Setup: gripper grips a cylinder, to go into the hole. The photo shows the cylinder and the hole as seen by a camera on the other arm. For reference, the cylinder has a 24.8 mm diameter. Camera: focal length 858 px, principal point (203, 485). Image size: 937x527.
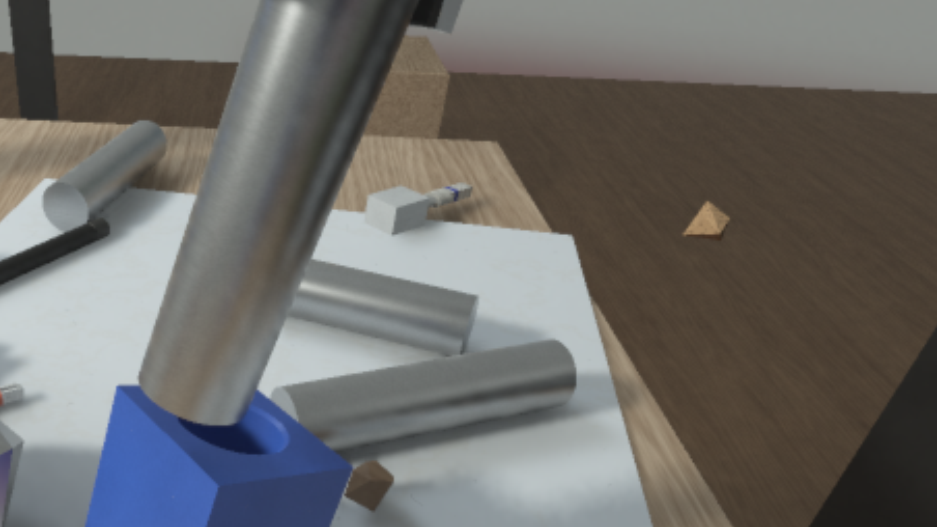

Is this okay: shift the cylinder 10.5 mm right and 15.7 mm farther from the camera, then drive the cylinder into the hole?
Not yet. Tilt the cylinder's tail end 4° left and 4° farther from the camera, pivoting on its tip. Then make that move, and slide it straight in.
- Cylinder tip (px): (193, 392)
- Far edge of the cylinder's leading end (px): (202, 368)
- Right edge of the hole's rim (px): (285, 439)
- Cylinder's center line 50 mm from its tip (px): (277, 164)
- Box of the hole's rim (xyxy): [179, 396, 285, 452]
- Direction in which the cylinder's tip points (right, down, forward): [-0.32, 0.78, 0.55]
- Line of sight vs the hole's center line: 65°
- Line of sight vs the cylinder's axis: 62°
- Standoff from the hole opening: 11.9 mm
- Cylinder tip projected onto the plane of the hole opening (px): (180, 439)
